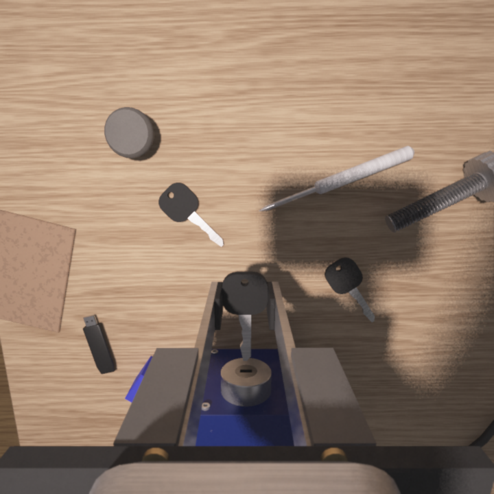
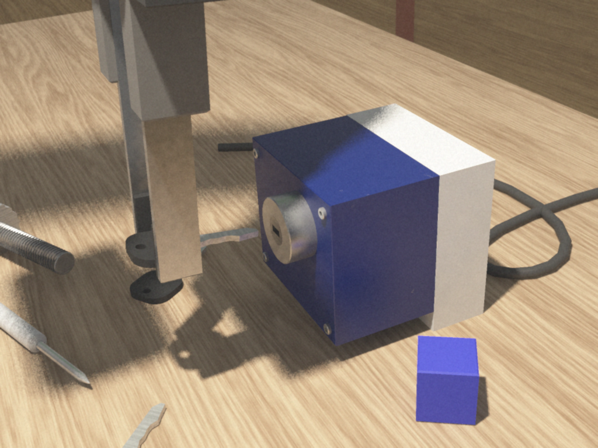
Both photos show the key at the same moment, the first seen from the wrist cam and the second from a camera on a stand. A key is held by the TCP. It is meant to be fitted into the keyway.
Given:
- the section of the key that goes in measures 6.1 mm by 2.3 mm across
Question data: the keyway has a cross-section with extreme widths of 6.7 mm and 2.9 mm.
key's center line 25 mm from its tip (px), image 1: (244, 319)
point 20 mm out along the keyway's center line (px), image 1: (246, 337)
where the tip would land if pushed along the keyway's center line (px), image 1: (245, 373)
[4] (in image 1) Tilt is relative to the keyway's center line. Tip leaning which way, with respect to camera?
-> Away from the camera.
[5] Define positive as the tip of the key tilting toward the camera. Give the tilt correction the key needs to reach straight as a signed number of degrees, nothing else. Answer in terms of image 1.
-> 8
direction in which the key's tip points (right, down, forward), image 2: [0.90, -0.14, 0.42]
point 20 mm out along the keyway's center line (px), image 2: (228, 244)
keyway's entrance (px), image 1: (246, 371)
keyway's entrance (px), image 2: (275, 230)
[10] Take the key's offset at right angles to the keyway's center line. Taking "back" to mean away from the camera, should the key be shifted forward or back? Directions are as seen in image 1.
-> back
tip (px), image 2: (257, 232)
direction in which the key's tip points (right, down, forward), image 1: [0.00, 0.94, 0.34]
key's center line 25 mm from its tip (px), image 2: (196, 242)
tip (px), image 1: (245, 359)
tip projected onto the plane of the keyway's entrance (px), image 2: (276, 227)
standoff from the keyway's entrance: 8.1 mm
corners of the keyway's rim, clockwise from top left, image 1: (239, 369), (252, 369), (252, 372), (239, 372)
